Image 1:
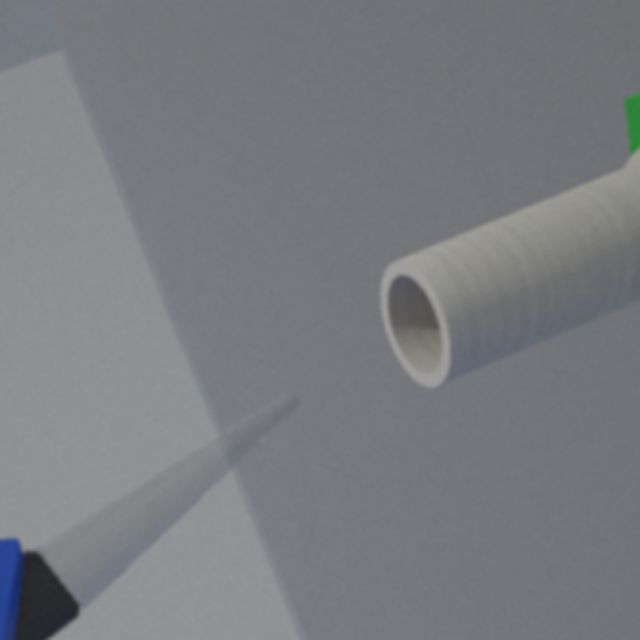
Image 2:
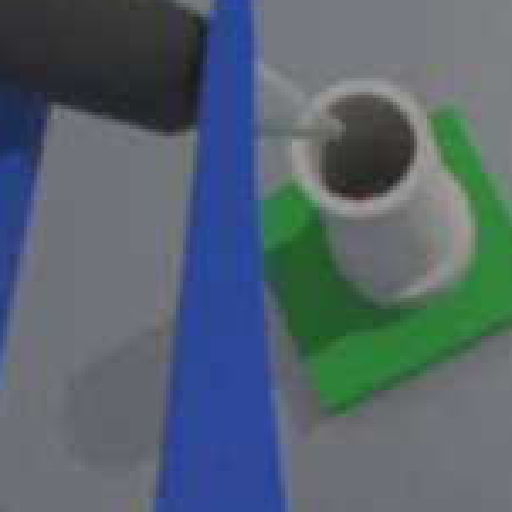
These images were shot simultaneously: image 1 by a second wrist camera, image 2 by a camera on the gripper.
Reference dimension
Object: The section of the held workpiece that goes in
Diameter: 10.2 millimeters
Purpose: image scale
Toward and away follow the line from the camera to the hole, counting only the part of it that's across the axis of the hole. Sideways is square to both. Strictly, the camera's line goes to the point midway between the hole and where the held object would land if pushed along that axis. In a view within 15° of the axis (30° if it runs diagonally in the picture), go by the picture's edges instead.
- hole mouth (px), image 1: (413, 325)
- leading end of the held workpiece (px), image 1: (295, 397)
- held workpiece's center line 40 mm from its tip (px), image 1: (53, 582)
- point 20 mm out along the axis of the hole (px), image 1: (281, 380)
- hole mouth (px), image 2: (360, 146)
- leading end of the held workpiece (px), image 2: (334, 131)
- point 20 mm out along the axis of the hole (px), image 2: (335, 94)
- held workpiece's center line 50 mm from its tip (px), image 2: (118, 50)
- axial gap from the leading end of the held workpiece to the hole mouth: 20.2 mm
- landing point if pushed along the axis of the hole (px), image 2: (360, 180)
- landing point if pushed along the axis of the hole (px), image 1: (431, 340)
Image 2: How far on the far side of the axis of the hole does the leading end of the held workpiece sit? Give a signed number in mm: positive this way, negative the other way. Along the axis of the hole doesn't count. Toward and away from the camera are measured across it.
-4.0
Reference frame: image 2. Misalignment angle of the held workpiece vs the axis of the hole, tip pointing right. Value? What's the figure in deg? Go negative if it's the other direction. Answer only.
14
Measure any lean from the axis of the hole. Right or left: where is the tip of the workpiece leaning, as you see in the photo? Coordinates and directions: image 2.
right
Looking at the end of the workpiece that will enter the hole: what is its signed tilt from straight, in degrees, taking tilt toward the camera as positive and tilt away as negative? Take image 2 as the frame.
-4°
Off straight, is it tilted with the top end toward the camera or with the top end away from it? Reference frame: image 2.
Top toward
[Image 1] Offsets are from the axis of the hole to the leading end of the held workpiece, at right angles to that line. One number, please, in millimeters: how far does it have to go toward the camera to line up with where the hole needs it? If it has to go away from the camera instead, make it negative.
-3.4 mm
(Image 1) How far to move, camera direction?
3.4 mm away from the camera.
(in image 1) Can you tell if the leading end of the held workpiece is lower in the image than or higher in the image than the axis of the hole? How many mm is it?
lower, 2.8 mm
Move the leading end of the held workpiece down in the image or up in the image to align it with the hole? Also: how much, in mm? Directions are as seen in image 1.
up, 2.8 mm
